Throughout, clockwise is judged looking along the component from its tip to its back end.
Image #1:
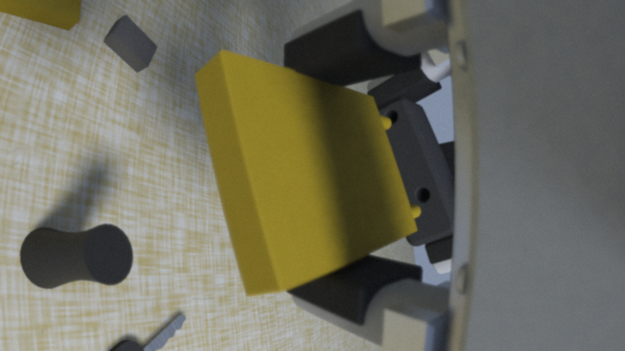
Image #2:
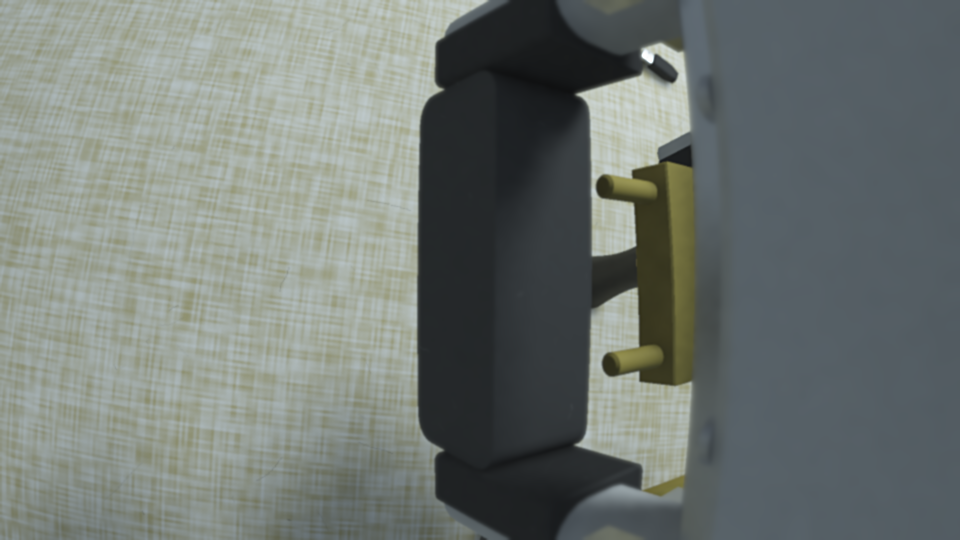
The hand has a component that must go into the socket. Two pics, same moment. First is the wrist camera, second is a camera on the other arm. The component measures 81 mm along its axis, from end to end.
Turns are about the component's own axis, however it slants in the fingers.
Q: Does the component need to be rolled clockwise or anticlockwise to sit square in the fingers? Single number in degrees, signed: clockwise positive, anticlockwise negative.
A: -19
